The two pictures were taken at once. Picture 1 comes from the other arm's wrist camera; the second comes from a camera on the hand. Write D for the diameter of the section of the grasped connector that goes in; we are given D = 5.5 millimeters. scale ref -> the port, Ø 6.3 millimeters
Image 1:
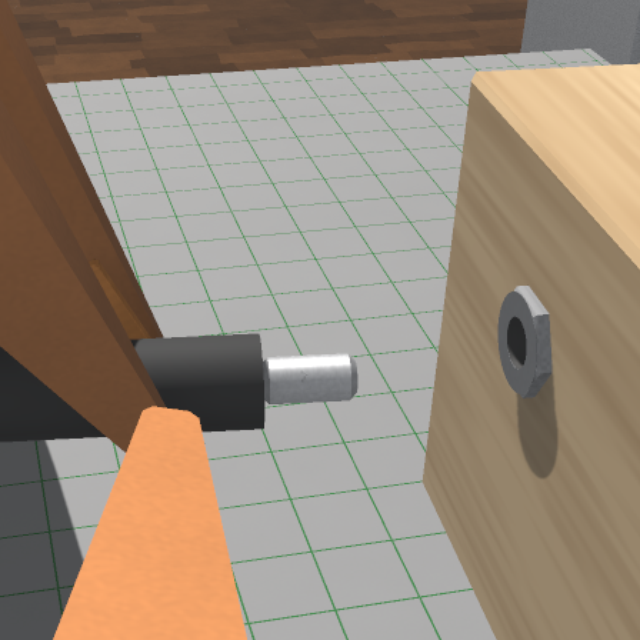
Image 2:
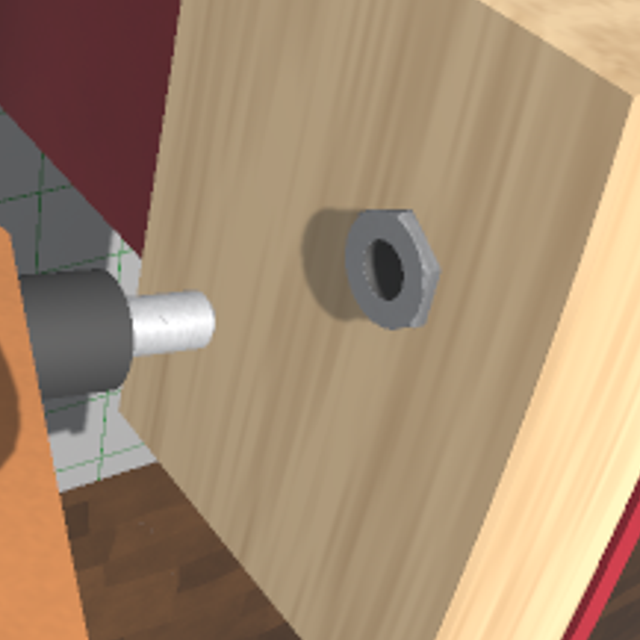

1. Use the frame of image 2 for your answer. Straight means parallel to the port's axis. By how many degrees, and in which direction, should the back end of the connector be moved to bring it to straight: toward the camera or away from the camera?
3°, away from the camera

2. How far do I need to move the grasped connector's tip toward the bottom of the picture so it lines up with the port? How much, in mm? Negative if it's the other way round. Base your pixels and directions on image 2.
-0.3

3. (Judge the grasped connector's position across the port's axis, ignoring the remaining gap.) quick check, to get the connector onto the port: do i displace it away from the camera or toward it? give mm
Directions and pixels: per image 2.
toward the camera, 2.4 mm
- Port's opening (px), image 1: (516, 342)
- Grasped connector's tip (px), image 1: (355, 376)
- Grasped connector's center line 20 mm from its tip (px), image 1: (183, 385)
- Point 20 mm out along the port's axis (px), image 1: (354, 356)
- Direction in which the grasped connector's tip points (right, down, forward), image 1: [1.00, -0.05, 0.05]
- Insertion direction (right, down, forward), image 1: [0.98, -0.09, 0.16]
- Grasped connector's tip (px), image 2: (204, 318)
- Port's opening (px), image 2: (383, 270)
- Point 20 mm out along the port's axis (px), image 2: (218, 311)
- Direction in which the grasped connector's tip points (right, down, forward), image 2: [0.88, -0.03, 0.47]
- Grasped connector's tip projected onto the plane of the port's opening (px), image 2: (370, 276)
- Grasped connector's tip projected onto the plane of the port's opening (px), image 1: (520, 362)

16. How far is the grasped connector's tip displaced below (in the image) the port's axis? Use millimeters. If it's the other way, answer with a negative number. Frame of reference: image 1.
+2.3

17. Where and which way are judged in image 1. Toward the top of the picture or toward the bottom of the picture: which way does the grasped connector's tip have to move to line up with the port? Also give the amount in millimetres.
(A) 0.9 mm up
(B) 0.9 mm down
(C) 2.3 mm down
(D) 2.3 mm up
D
